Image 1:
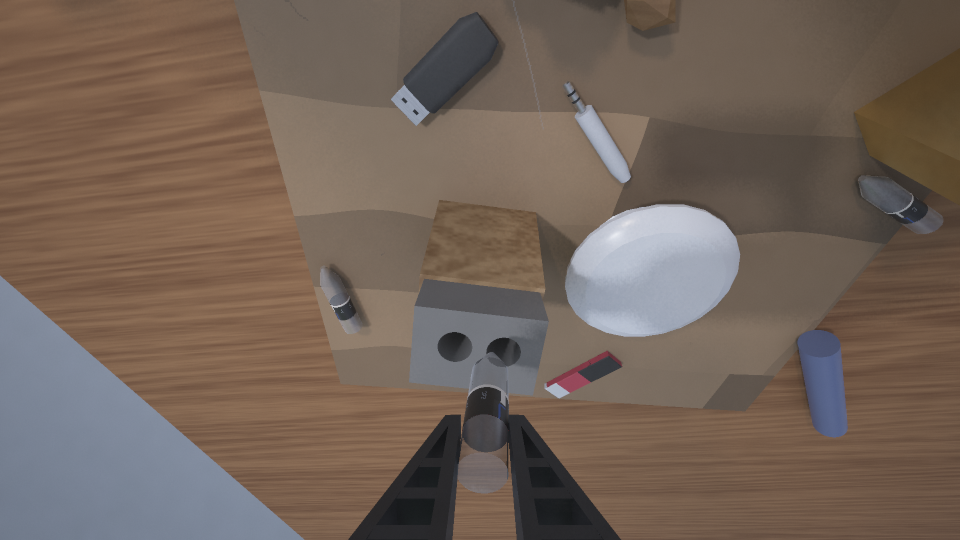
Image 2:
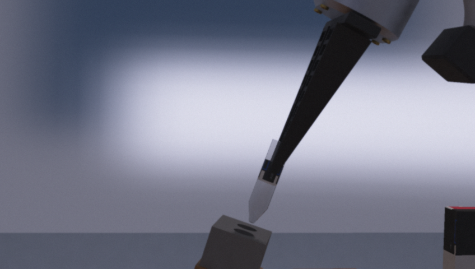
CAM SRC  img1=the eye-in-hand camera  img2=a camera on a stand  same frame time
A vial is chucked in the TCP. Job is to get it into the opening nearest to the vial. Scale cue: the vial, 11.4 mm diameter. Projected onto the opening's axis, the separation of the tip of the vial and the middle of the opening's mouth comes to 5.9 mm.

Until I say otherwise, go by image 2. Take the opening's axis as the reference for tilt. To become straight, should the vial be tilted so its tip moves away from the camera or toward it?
It should be tilted so its tip moves away from the camera.
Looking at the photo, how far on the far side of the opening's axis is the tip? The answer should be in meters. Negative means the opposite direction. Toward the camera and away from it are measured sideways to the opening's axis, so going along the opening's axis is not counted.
0.0045
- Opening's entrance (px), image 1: (503, 352)
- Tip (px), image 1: (491, 355)
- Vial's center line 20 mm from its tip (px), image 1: (488, 393)
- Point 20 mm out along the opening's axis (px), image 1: (506, 390)
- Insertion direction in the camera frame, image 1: [0.00, -0.37, 0.93]
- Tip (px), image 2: (251, 222)
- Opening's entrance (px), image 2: (243, 232)
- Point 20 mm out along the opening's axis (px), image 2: (255, 198)
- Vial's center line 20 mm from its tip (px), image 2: (264, 189)
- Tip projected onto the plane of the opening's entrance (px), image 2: (248, 232)
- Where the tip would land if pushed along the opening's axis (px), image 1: (491, 346)
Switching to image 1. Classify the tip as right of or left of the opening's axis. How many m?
Left, 0.0041 m
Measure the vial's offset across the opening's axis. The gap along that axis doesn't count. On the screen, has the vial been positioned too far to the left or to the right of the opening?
It has been positioned too far to the left.
